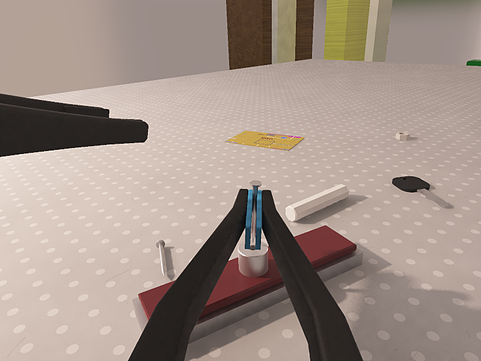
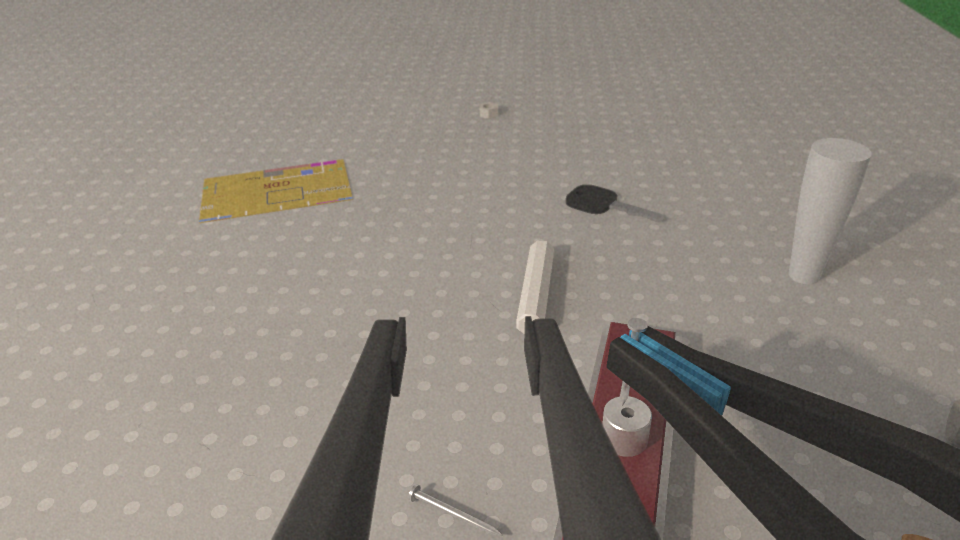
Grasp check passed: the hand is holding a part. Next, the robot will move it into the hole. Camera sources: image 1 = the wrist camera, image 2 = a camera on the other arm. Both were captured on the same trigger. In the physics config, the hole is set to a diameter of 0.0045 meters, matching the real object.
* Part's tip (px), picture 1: (252, 242)
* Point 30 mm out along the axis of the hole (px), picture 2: (637, 344)
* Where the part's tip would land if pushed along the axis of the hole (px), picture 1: (252, 244)
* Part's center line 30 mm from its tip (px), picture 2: (635, 334)
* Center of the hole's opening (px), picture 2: (627, 412)
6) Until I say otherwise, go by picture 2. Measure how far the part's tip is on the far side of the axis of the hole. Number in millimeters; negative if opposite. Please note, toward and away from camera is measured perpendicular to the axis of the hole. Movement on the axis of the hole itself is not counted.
1
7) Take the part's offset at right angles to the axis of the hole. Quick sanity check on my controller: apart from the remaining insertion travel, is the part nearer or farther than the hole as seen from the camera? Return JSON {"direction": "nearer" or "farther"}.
{"direction": "farther"}
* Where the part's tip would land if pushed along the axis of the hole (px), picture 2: (621, 408)
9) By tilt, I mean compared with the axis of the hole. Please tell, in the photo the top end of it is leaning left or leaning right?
right
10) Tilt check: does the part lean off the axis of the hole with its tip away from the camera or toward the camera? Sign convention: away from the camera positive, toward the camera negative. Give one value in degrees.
-3
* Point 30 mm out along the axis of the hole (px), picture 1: (251, 195)
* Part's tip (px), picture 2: (622, 405)
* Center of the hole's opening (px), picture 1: (252, 247)
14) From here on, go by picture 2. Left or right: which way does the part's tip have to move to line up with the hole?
Right
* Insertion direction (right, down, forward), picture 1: [0.04, 0.91, 0.40]
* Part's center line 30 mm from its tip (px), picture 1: (255, 190)
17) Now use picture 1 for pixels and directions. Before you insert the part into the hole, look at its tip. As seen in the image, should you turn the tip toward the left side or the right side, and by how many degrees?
The right side, 4 degrees
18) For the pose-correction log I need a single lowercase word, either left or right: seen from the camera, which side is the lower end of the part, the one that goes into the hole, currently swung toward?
left
